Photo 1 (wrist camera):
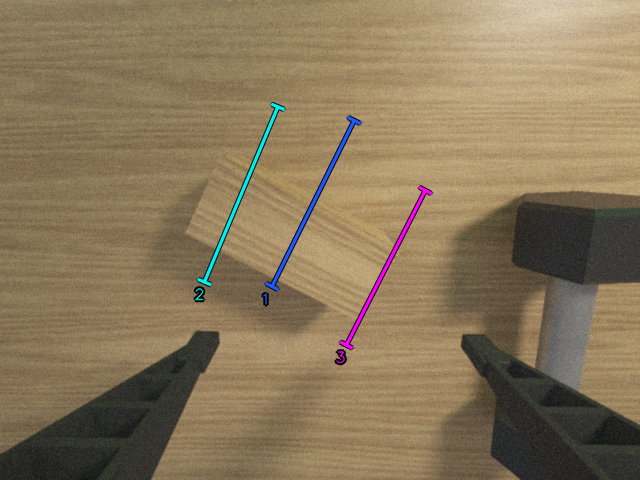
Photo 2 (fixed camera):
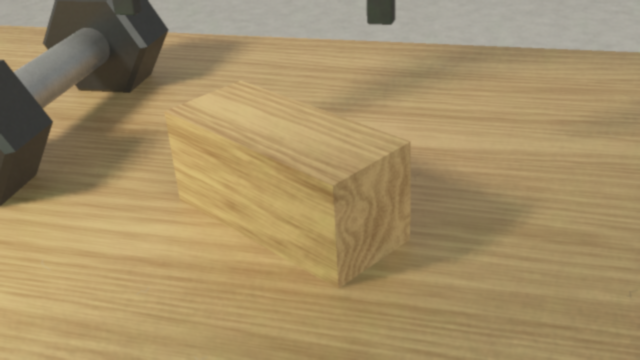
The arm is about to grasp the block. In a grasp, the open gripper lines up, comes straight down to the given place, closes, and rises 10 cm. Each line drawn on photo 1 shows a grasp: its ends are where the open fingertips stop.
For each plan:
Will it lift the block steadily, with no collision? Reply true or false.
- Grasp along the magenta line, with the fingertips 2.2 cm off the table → false
